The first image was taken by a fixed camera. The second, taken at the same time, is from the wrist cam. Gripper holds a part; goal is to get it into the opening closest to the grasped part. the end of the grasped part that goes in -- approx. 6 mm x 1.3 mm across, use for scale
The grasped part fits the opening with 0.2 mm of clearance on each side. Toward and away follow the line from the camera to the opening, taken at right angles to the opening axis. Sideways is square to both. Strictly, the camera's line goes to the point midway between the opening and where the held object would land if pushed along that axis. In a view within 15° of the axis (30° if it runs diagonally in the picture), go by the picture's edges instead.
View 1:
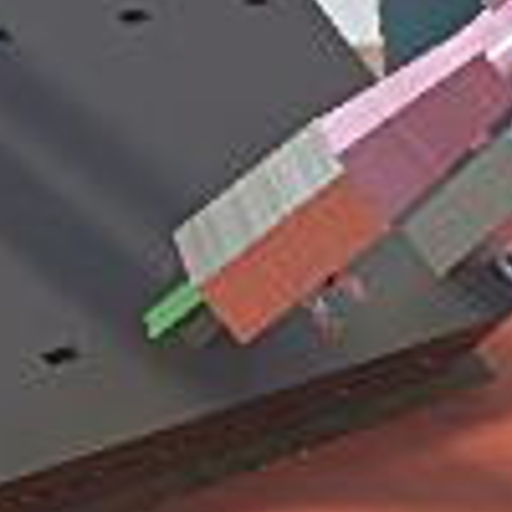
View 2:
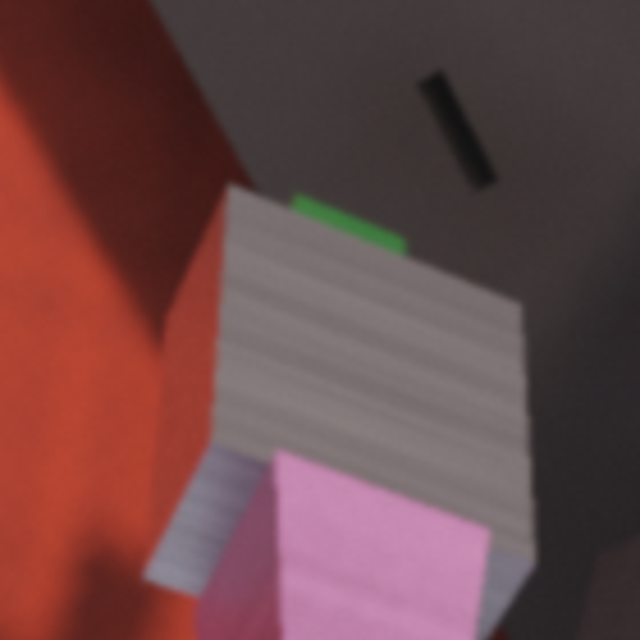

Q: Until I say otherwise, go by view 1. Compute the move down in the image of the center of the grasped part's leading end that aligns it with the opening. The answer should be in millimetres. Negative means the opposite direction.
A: -4.5

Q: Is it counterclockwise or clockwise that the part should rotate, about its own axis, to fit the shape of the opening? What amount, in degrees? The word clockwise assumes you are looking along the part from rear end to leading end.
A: clockwise, 34°

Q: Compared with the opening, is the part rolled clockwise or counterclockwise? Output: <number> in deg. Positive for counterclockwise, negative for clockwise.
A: +34

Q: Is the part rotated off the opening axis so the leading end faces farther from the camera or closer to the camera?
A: closer

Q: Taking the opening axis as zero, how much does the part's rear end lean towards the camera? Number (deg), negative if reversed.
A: -19
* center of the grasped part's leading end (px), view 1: (152, 331)
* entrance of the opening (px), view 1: (61, 355)
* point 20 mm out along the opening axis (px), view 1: (188, 235)
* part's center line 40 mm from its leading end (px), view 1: (464, 85)
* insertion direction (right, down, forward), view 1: [-0.69, 0.57, 0.44]
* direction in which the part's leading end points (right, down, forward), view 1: [-0.79, 0.60, 0.13]
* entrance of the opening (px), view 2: (458, 132)
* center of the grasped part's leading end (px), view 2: (345, 226)
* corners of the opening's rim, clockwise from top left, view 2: (415, 83), (442, 69), (499, 181), (473, 194)
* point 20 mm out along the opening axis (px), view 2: (396, 243)
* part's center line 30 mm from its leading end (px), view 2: (338, 631)
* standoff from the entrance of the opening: 10.3 mm
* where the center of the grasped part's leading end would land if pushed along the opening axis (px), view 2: (379, 171)
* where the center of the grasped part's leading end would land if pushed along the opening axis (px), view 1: (87, 392)

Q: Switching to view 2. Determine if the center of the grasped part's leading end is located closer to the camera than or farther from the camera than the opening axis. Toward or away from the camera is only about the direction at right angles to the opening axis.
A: farther

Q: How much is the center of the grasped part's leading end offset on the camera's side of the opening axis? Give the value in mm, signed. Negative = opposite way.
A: -4.0
